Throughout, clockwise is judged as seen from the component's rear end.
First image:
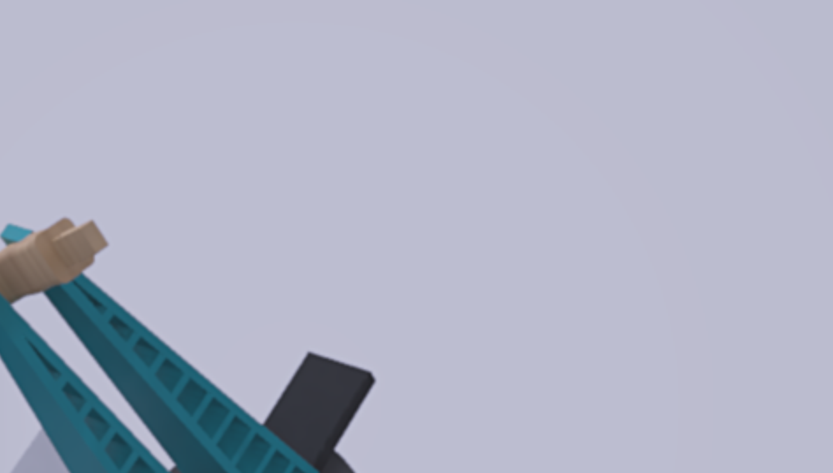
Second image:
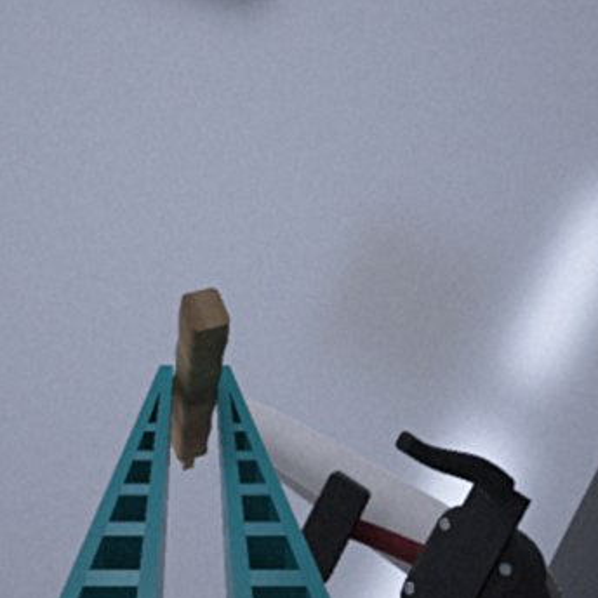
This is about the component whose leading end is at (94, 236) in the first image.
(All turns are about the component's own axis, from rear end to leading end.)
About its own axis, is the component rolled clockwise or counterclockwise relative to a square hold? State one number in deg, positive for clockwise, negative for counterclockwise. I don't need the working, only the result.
-18
